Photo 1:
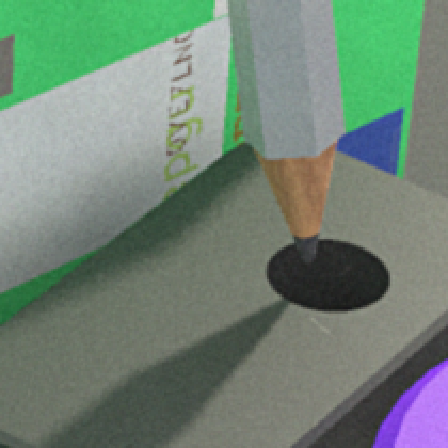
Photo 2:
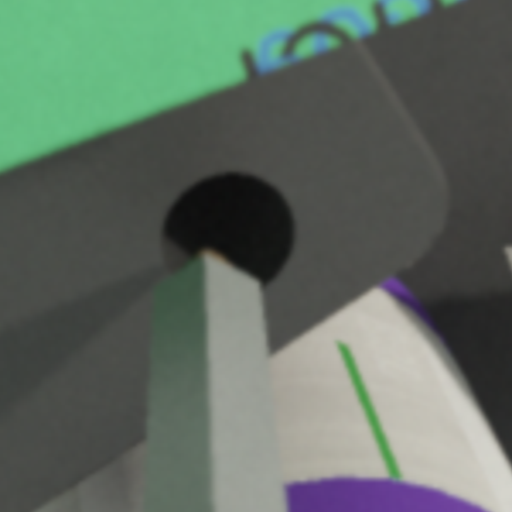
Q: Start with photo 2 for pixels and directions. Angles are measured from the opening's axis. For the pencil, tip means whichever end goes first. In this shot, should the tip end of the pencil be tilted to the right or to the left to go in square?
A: It should be tilted to the left.

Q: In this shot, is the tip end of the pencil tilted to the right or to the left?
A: It's tilted to the right.

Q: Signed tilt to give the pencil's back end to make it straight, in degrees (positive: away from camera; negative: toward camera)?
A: +10°

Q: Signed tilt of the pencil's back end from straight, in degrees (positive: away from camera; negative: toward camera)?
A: -10°

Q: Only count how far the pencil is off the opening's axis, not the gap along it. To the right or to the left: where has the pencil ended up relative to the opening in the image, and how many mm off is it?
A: To the left, 2.3 mm
